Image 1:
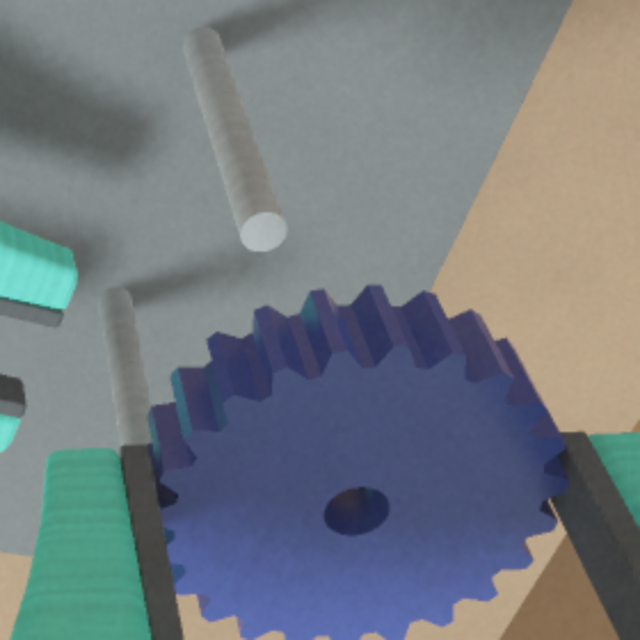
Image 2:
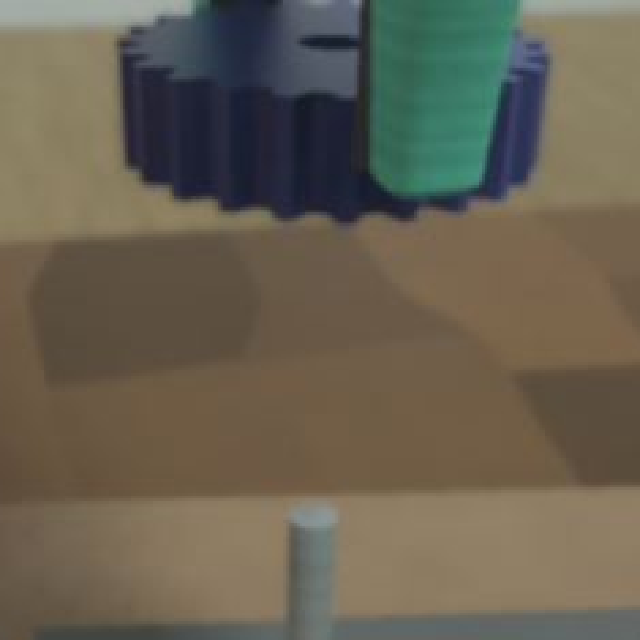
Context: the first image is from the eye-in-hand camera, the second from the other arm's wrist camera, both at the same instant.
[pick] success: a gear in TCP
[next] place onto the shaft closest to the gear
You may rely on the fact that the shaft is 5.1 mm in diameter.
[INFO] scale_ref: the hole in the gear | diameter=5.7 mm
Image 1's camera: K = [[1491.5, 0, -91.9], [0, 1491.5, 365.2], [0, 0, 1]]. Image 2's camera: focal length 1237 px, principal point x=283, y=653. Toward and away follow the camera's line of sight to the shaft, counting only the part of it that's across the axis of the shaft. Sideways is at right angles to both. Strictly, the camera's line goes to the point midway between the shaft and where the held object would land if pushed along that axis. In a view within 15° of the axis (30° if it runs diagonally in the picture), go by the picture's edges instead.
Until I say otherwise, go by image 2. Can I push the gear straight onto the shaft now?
Yes. It's lined up and straight, so slide it straight on.
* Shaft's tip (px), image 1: x=263, y=232
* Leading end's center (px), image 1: x=334, y=445
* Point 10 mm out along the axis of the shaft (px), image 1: x=280, y=282
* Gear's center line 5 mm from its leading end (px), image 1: x=346, y=481
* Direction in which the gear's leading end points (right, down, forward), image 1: [0.01, -0.60, 0.80]
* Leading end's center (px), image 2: x=328, y=154
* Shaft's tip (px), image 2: x=312, y=515
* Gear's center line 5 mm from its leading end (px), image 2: x=330, y=92
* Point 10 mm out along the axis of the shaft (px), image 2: x=316, y=429
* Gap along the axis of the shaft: 36.6 mm
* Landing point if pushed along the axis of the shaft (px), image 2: x=313, y=515
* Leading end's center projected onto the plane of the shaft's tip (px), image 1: x=263, y=232
